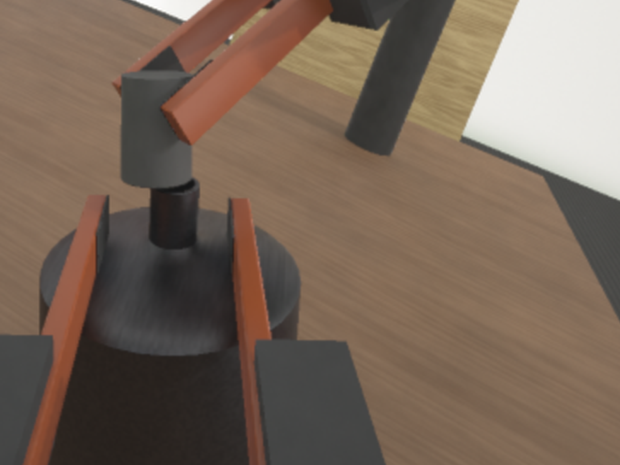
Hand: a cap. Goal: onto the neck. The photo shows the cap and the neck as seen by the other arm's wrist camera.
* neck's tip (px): [175, 182]
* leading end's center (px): [156, 177]
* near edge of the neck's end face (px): [175, 193]
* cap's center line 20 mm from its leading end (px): [156, 90]
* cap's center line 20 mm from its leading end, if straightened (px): [159, 93]
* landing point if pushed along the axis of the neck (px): [156, 184]
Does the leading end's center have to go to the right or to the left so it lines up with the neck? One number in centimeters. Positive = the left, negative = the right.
-0.4
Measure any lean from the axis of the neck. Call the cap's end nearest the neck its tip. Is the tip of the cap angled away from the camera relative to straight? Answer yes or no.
no
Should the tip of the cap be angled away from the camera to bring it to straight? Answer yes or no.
yes
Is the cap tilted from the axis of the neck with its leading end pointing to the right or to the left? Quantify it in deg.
right, 2 degrees
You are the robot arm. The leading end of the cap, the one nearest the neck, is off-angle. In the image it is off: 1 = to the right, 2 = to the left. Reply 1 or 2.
1
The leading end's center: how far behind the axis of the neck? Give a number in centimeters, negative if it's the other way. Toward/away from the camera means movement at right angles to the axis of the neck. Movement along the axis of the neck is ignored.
-0.1
